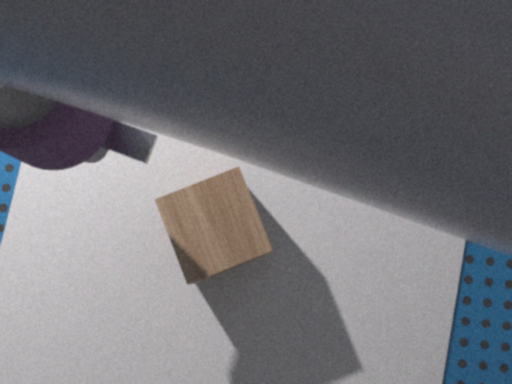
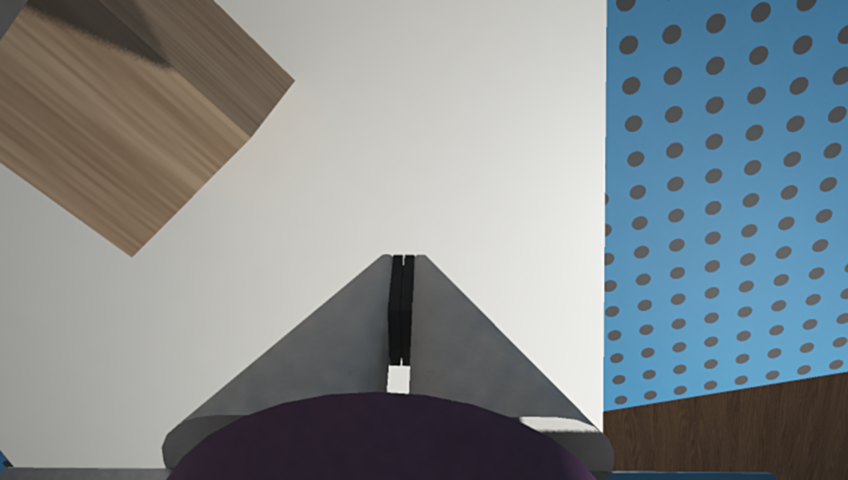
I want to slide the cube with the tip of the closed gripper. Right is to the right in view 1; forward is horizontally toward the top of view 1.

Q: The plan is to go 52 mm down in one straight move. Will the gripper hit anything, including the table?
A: No.
